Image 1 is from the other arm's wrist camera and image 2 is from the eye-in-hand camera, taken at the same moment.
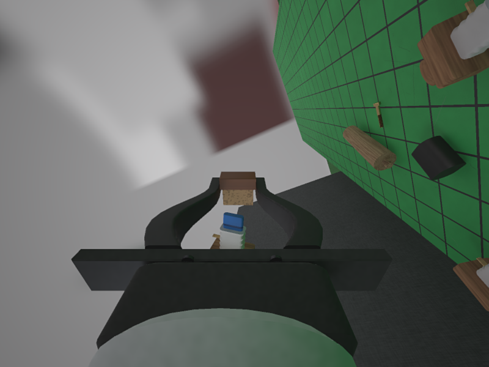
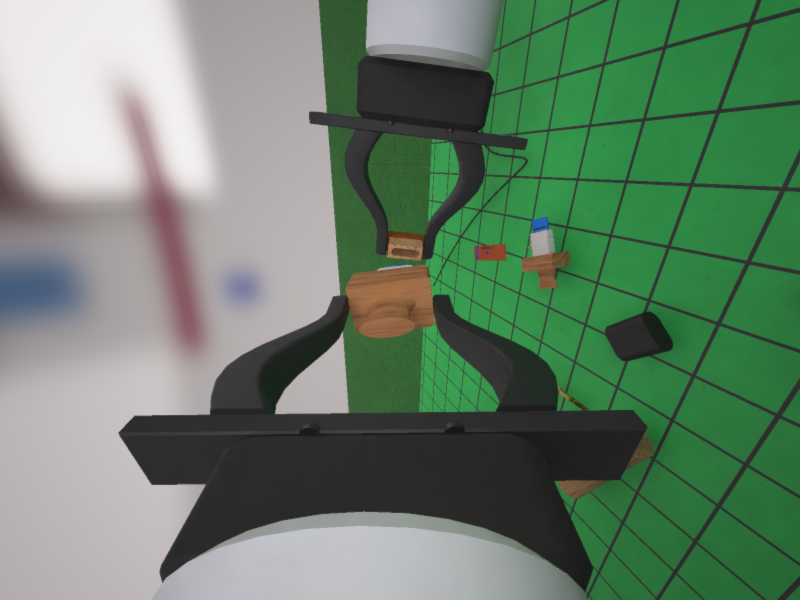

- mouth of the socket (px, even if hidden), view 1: [238, 202]
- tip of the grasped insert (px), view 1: [233, 215]
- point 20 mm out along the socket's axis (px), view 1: [238, 221]
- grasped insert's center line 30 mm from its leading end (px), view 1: [232, 242]
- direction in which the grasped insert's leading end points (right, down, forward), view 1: [0.06, -0.91, -0.41]
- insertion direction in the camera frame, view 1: [0.00, -0.88, -0.48]
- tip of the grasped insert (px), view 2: [397, 268]
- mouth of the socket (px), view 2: [405, 252]
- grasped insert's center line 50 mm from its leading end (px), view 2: [391, 303]
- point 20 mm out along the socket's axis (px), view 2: [405, 265]
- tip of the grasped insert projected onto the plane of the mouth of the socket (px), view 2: [397, 258]
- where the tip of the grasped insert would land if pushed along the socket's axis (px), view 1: [233, 199]
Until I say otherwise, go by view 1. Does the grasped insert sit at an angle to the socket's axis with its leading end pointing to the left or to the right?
right
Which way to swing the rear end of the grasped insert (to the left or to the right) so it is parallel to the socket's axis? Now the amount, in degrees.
right, 4°
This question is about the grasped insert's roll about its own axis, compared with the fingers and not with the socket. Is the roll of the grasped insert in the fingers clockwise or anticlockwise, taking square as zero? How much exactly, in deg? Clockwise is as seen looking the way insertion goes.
anticlockwise, 8°
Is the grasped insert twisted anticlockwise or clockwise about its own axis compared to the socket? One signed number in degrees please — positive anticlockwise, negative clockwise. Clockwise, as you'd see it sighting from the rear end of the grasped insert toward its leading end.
15
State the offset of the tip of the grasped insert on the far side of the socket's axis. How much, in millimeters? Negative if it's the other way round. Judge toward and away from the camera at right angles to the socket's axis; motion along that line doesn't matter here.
4.6
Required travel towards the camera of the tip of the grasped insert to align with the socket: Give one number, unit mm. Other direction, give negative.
4.6
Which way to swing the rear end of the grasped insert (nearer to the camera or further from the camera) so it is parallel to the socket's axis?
further
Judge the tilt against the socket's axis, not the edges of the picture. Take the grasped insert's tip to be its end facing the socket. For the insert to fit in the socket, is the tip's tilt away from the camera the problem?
Yes
